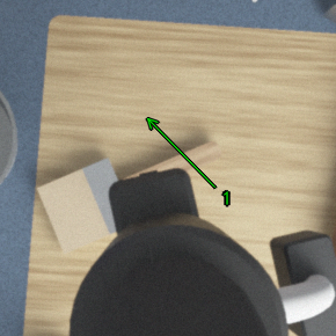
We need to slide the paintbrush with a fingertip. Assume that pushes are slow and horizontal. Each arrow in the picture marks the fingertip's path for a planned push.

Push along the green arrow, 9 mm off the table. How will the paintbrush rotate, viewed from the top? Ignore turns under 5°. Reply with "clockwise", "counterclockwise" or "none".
counterclockwise
